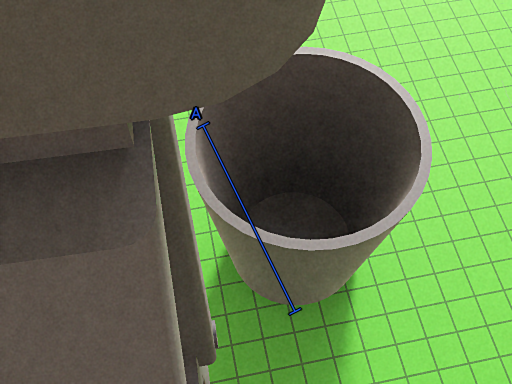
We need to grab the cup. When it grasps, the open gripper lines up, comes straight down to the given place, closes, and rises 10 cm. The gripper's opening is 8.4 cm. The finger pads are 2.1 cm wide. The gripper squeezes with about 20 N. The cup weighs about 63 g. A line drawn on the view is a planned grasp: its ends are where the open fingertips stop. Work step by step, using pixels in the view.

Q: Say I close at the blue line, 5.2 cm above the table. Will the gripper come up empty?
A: Open fingertips: (203, 125) and (295, 311)
Way in: clear.
The fingers overlap it by 3.1 cm from their tips.
Width at the pads: 7.1 cm
Once gripped, the pads press on it about 20° from head-on.
Weight: about 63 g
Center of mass: (299, 203), 2.5 cm horizontally from the middle of where it's gripped
The pads can hold that.
Answer: No.
